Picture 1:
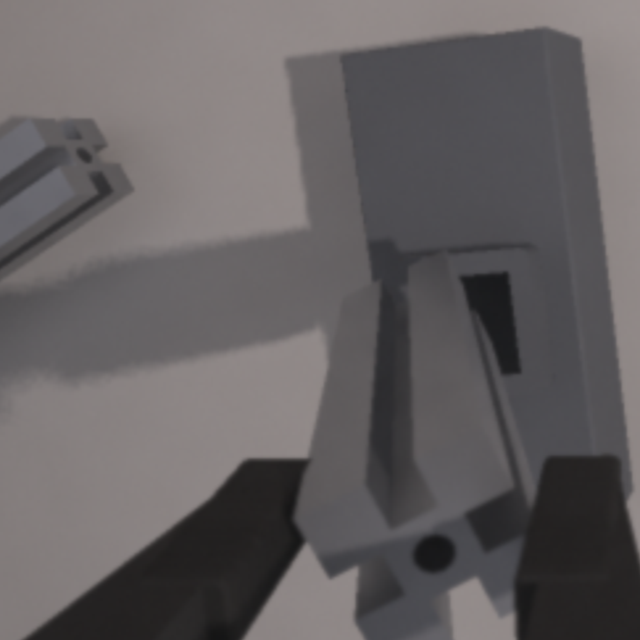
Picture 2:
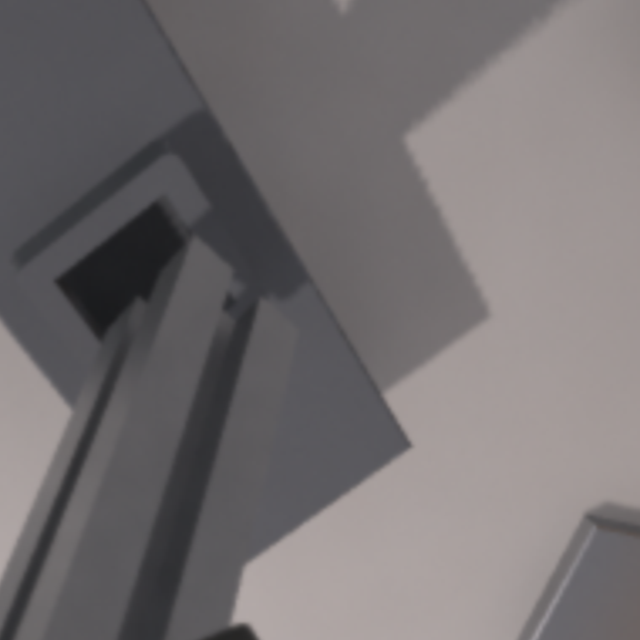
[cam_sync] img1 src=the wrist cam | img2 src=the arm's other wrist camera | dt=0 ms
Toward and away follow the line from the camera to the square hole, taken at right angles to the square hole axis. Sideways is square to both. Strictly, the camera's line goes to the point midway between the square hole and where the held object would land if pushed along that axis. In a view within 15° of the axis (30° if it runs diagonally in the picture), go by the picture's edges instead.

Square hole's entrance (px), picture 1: (465, 326)
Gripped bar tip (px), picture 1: (419, 320)
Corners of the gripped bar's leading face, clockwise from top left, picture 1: (343, 296), (445, 249), (491, 342), (393, 389)
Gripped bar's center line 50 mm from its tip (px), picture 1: (424, 409)
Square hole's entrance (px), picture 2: (147, 291)
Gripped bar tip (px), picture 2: (202, 329)
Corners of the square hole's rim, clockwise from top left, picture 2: (53, 280), (165, 192), (236, 302), (130, 383)
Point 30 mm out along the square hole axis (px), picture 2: (195, 370)
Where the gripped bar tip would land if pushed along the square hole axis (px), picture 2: (180, 297)
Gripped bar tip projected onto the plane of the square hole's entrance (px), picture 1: (446, 308)

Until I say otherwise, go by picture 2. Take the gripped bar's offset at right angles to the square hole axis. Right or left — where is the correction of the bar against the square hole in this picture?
Left

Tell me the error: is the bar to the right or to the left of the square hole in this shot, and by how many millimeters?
To the right, 5.2 millimeters

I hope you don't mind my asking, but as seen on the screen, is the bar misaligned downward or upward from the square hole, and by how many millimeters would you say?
Downward, 1.3 mm

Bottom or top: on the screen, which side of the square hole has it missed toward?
bottom

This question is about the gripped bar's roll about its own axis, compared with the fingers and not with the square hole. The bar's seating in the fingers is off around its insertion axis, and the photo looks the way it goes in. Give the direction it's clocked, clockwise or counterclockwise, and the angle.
counterclockwise, 23°

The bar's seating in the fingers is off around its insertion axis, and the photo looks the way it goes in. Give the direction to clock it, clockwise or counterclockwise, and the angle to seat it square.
clockwise, 23°

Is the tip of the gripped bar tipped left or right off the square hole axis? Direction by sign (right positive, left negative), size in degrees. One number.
24

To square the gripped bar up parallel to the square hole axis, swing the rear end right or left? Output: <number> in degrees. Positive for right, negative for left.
24

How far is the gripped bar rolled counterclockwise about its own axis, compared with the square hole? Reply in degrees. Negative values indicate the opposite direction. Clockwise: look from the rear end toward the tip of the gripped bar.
17

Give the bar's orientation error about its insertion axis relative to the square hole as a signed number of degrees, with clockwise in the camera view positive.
-17°

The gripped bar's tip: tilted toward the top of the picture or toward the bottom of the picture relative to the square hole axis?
Up

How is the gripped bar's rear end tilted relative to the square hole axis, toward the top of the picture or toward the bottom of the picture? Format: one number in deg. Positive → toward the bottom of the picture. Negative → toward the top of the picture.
7
